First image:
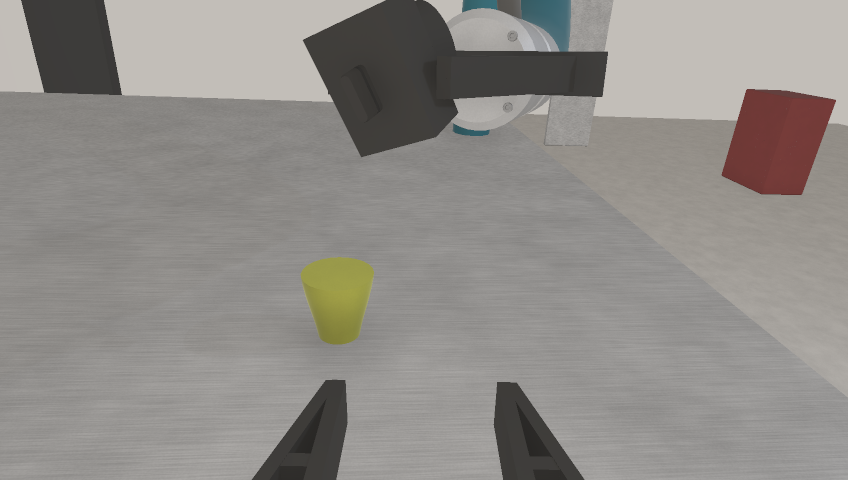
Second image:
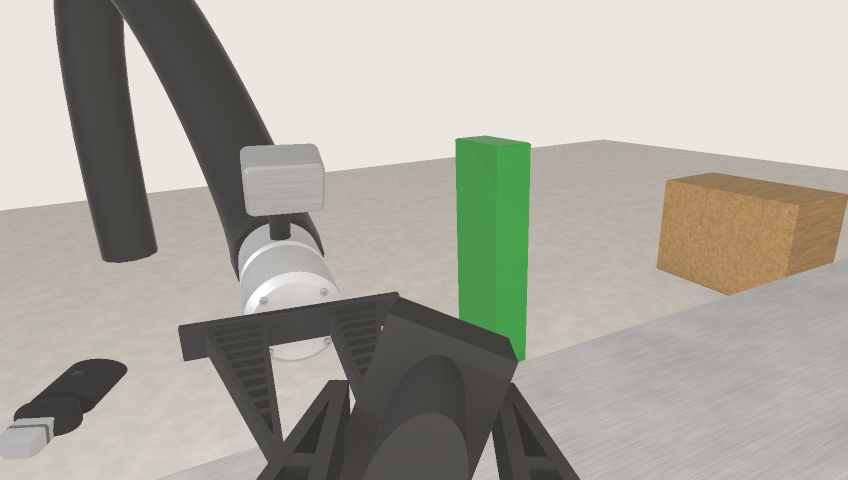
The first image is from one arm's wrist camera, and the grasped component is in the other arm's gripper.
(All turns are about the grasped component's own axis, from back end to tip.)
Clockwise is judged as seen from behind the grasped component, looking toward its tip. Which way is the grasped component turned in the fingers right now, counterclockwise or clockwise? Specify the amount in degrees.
clockwise, 19.5°
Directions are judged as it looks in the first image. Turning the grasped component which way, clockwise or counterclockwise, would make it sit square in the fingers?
clockwise
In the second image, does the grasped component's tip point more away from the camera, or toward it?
away
